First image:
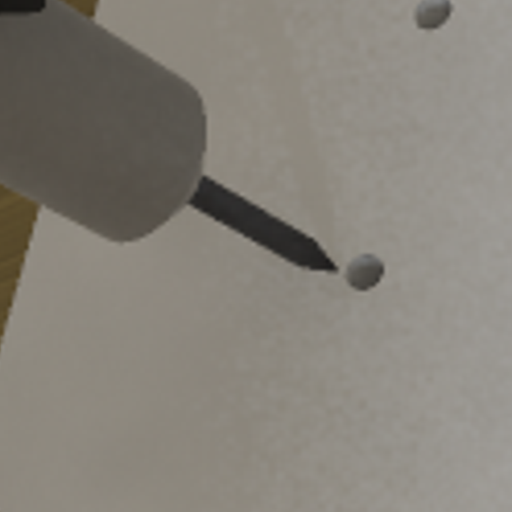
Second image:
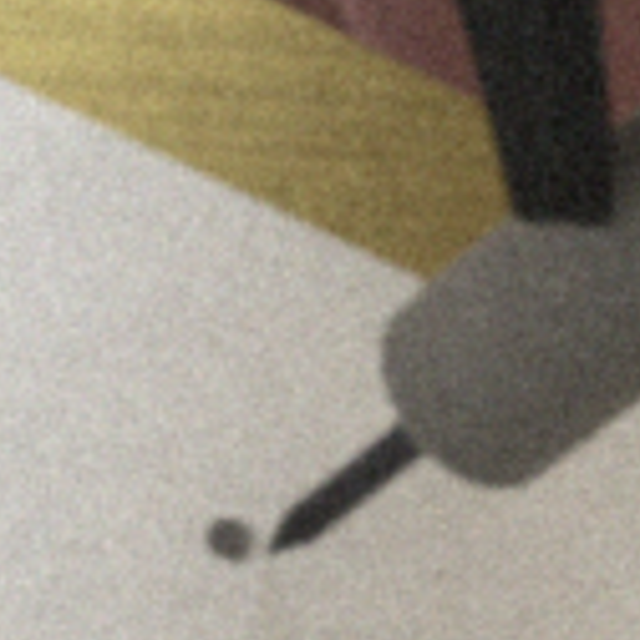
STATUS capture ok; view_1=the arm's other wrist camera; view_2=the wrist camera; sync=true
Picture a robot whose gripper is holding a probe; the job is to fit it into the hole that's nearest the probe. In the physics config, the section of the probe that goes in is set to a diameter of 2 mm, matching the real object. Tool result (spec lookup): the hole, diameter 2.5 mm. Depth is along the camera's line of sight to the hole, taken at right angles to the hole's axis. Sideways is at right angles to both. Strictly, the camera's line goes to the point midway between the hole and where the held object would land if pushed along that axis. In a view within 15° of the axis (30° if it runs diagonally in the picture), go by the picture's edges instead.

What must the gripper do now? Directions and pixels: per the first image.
Tilt the probe's top 18° to the right and 11° nearer to the camera, pivoting on its tip. Move the probe 1 mm to the right and 1 mm nearer to the camera. Then push it straight in.
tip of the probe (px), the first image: (336, 270)
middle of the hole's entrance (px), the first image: (364, 272)
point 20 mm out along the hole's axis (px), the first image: (251, 100)
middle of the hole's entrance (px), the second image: (231, 539)
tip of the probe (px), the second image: (268, 551)
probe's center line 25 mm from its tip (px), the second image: (573, 310)
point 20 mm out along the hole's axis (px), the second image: (314, 291)
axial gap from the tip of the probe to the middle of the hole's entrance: 0 mm
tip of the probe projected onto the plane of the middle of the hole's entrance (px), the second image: (267, 553)
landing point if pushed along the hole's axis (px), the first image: (337, 271)

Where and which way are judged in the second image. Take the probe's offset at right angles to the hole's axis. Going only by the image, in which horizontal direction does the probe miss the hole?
Rightward

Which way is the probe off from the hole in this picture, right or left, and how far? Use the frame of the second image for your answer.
Right, 2 mm
